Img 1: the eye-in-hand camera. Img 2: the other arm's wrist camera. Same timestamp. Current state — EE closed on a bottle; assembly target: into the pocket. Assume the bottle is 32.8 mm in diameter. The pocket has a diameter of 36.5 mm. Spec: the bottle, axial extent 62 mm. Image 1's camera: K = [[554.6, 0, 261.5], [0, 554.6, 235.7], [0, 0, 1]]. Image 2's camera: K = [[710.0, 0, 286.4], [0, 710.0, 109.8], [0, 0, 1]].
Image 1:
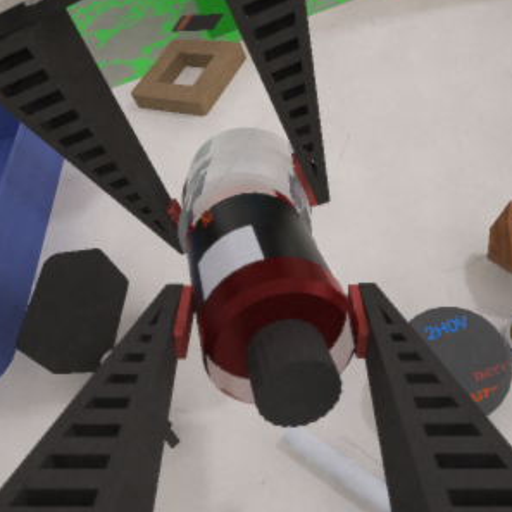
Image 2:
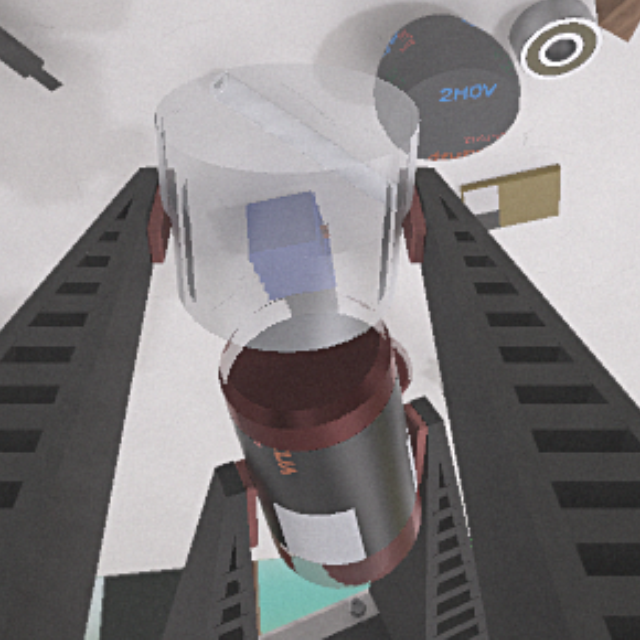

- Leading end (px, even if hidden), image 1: [244, 236]
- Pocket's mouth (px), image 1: [245, 233]
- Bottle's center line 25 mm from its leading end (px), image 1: [261, 284]
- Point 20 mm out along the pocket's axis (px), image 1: [242, 271]
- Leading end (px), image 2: [302, 345]
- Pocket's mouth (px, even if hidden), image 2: [286, 273]
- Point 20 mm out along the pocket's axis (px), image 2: [286, 355]
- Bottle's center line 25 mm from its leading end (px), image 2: [325, 436]
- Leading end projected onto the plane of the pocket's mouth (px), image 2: [302, 293]
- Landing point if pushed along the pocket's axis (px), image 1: [245, 215]

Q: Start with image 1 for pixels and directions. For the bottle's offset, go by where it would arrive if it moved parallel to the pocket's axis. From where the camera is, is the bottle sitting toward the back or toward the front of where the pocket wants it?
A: front

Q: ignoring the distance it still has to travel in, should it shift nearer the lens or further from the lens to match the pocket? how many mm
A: further from the lens, 6.4 mm

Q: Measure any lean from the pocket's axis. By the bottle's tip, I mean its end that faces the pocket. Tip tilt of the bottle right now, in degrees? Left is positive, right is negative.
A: +11°

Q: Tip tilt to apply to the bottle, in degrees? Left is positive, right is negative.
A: -11°

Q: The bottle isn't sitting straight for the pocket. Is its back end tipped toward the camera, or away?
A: Toward
